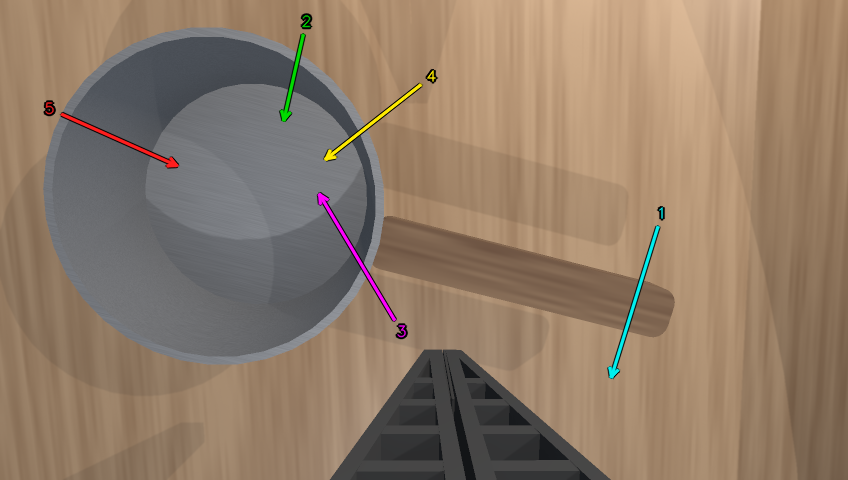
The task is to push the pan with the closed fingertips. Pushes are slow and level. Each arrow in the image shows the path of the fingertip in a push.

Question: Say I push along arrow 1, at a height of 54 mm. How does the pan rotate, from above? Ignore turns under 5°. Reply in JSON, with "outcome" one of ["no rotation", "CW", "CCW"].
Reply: {"outcome": "CW"}
